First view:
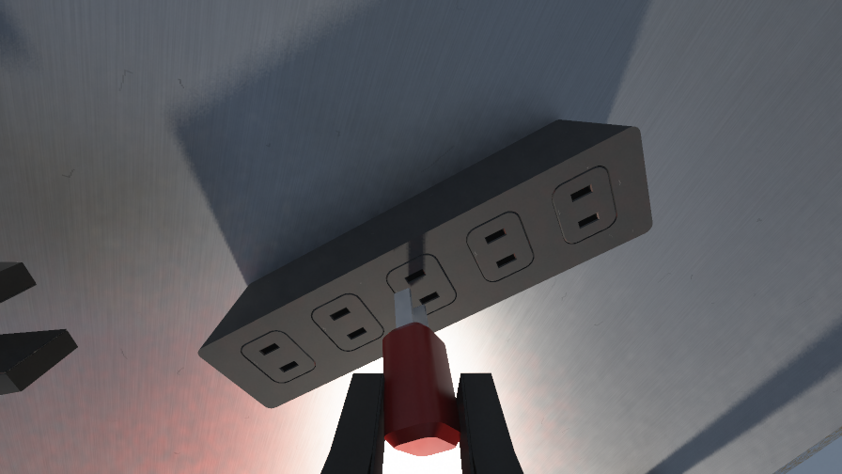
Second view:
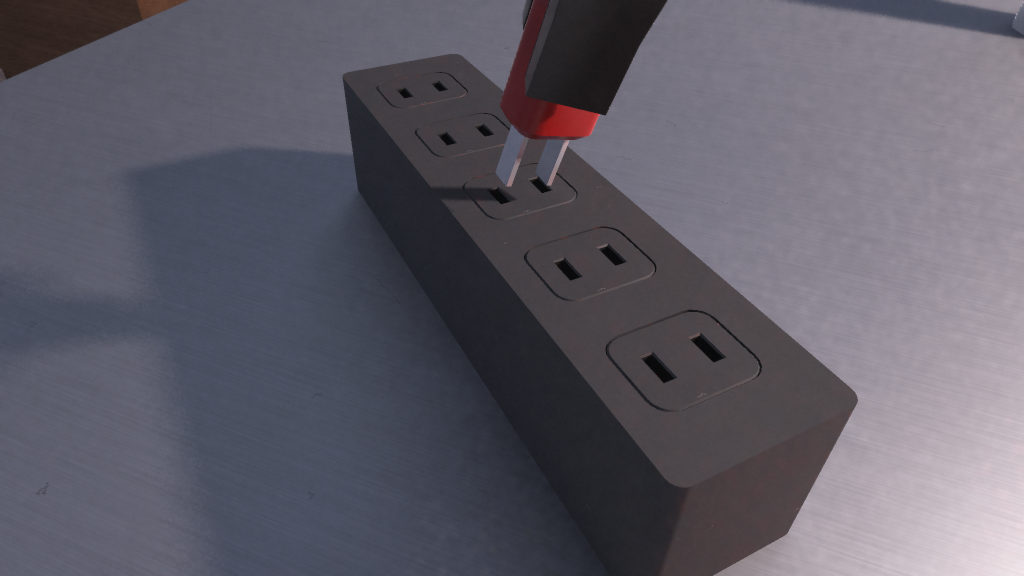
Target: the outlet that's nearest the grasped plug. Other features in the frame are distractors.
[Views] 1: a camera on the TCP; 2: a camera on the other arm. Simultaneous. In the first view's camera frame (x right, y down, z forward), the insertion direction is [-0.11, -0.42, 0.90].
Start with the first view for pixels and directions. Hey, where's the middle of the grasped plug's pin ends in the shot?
[410, 299]
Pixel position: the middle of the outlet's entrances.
[422, 287]
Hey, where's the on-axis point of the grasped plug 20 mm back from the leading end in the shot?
[415, 348]
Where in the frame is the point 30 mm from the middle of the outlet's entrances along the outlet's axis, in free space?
[433, 343]
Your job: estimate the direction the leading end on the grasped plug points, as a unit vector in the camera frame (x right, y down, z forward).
[-0.12, -0.66, 0.75]
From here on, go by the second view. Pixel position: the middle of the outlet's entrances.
[519, 189]
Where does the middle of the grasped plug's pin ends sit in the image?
[523, 180]
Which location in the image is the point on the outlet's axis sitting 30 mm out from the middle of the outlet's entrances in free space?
[524, 86]
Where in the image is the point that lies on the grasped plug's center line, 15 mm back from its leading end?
[541, 130]
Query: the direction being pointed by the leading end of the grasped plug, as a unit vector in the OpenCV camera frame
[-0.30, 0.74, 0.61]
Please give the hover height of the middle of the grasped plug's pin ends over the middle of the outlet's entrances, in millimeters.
6.5
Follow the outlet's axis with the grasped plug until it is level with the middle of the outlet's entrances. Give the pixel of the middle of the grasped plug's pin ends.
[522, 200]
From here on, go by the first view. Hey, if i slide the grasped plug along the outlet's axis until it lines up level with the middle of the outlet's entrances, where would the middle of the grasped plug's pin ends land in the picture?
[409, 289]
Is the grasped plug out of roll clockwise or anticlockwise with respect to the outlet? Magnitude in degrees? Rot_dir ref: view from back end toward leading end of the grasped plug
1.0° anticlockwise
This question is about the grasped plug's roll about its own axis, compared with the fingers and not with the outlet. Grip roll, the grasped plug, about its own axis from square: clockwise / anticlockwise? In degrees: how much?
26.3° anticlockwise
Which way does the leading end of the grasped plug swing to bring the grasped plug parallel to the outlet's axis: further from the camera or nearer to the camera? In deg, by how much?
16.1° further
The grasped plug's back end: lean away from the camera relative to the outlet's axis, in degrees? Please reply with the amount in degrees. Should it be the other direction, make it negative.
16.1
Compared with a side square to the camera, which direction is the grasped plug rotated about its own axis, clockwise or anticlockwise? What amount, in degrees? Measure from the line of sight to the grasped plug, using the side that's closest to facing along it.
24.1° anticlockwise
